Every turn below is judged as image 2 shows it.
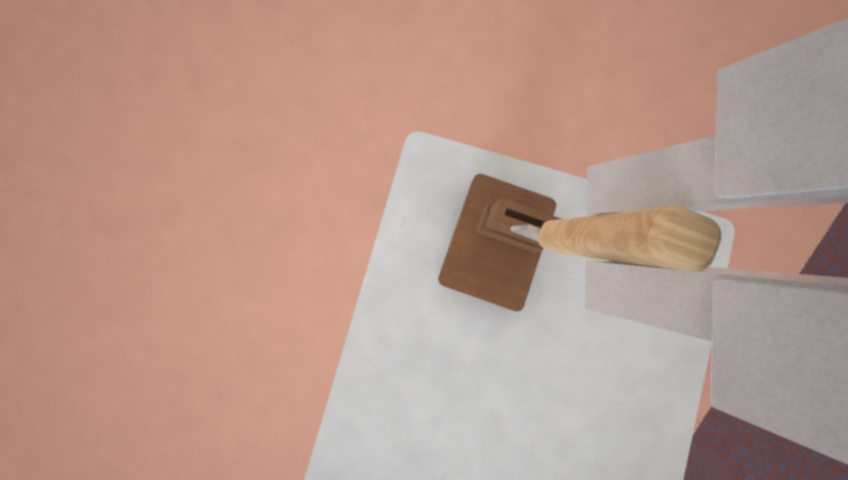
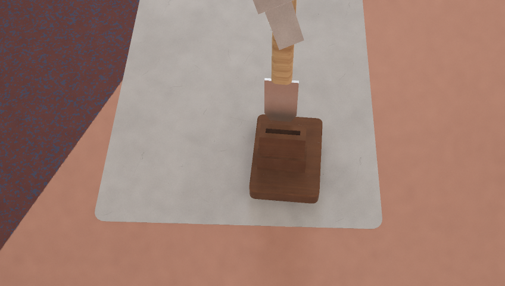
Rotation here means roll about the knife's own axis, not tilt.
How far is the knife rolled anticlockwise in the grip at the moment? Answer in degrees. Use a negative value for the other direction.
-20.3

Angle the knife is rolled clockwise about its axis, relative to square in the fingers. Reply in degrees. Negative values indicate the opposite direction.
20.3
